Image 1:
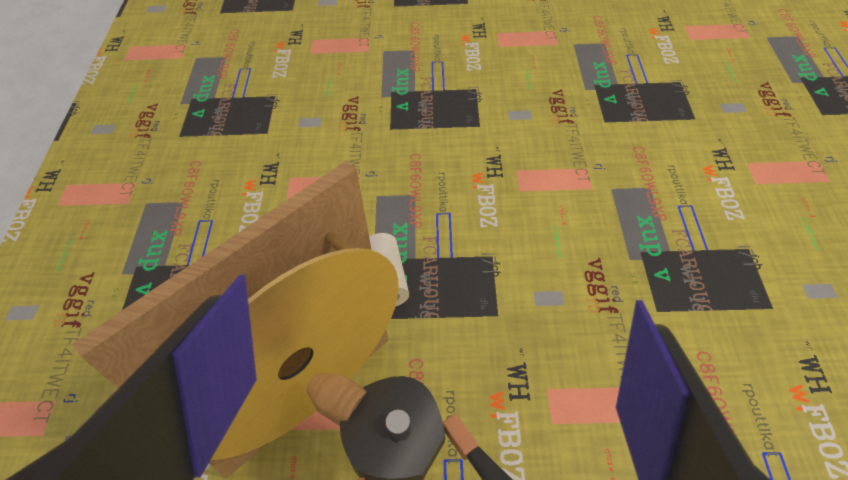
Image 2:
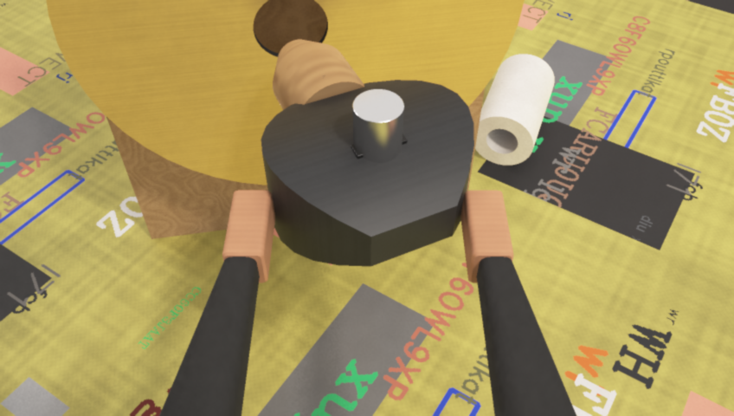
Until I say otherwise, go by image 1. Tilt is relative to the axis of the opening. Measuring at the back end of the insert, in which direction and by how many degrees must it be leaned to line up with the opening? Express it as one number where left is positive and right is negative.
+15°
